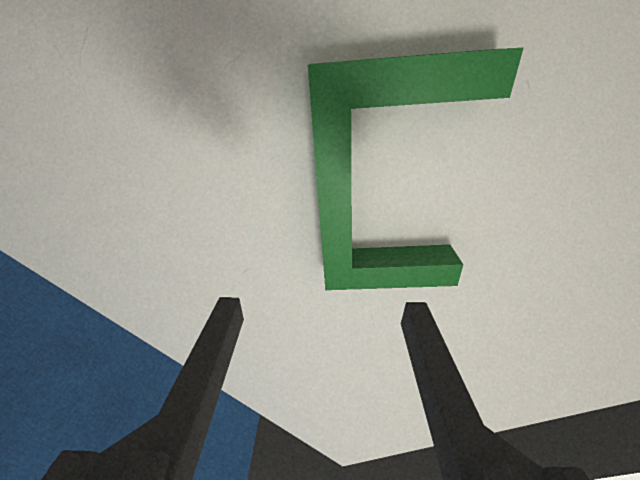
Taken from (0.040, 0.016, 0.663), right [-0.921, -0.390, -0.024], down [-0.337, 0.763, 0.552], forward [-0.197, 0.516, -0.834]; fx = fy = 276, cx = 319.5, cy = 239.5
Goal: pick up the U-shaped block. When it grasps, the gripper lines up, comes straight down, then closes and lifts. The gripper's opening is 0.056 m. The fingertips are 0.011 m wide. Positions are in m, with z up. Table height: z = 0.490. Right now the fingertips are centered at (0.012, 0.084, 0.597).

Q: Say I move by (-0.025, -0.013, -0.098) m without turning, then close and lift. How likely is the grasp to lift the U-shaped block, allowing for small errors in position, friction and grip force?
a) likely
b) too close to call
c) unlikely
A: c

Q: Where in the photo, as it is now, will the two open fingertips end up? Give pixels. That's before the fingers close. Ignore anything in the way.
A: (324, 190) and (413, 192)

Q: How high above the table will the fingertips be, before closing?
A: 0.009 m

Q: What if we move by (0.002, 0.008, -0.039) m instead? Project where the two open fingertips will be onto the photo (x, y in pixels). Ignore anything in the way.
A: (253, 256) and (370, 259)

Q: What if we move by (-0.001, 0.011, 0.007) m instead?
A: (231, 345) and (392, 350)

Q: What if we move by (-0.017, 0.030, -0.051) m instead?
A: (281, 282) and (379, 284)

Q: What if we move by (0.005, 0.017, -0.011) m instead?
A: (227, 312) and (364, 315)

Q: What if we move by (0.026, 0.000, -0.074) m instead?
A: (231, 194) and (332, 196)

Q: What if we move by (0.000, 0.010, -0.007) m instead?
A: (240, 310) and (385, 313)

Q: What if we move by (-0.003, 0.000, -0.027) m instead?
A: (264, 264) and (394, 267)

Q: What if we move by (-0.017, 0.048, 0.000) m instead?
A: (253, 387) and (378, 391)
